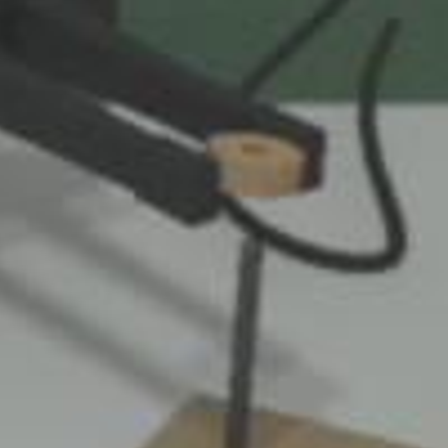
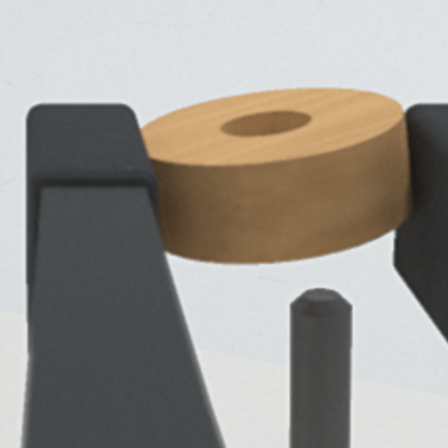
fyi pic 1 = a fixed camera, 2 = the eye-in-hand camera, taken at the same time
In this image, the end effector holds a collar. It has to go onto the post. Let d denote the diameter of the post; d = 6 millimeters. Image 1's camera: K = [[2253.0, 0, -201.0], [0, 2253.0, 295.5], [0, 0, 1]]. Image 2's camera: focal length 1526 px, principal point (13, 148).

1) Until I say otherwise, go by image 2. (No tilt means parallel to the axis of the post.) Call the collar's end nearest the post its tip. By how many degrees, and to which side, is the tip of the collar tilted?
6° to the right
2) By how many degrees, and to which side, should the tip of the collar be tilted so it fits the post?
6° to the left
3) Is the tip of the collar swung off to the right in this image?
Yes.
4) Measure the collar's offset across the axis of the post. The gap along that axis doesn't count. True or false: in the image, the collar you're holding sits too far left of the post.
True
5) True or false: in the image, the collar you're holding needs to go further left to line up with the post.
False
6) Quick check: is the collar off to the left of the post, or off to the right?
It's off to the left.
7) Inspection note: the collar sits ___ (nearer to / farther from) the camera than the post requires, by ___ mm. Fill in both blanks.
Nearer to, 10 mm
